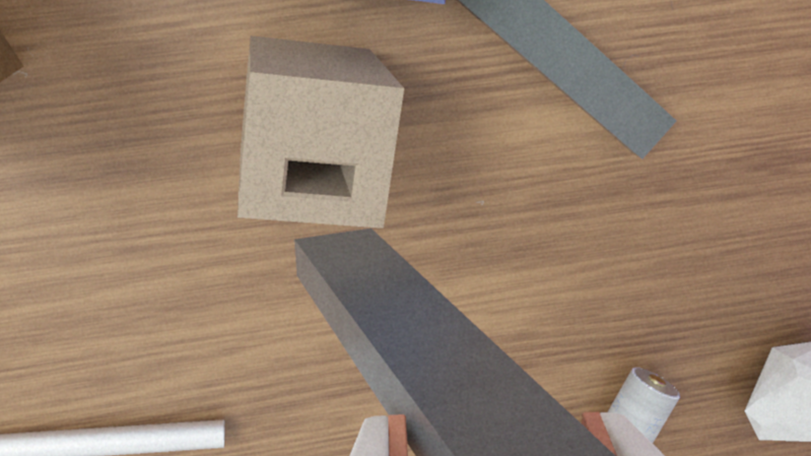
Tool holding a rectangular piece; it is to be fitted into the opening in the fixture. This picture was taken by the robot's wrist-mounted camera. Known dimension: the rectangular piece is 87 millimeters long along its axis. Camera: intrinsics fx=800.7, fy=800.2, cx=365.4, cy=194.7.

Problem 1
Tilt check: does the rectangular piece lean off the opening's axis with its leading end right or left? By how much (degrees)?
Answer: 11° left

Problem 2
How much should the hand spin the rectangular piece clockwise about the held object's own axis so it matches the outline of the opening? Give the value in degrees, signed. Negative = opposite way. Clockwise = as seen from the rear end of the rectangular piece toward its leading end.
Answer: 9

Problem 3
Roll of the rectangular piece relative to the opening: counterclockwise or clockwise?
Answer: Counterclockwise

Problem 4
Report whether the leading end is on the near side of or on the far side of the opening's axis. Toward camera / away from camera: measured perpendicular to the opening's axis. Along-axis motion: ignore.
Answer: Far side

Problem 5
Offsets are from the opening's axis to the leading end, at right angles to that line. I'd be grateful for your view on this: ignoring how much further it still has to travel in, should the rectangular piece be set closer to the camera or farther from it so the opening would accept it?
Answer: closer

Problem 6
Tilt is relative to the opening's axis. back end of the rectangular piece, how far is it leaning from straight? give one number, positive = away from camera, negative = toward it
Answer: -2°

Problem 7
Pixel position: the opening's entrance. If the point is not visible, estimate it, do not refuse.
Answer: (320, 180)

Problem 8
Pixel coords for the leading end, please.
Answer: (334, 251)

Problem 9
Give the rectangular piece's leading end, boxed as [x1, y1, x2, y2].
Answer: [294, 228, 372, 275]

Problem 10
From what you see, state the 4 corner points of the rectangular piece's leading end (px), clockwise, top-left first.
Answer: (294, 239), (371, 228), (372, 263), (296, 275)

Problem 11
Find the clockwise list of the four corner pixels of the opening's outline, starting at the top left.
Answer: (288, 160), (356, 166), (351, 198), (284, 193)

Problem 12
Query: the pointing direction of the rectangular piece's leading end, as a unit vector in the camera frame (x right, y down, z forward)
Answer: [-0.31, -0.25, 0.92]

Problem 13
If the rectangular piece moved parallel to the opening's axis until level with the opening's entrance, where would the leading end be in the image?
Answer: (320, 194)

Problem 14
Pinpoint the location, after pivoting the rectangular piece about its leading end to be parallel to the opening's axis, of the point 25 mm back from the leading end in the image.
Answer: (348, 308)
